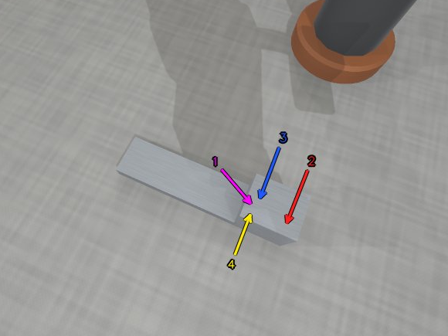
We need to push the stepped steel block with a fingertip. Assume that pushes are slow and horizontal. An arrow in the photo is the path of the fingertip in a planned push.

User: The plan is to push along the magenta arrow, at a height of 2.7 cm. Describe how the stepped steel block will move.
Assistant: It slides along with almost no turn.
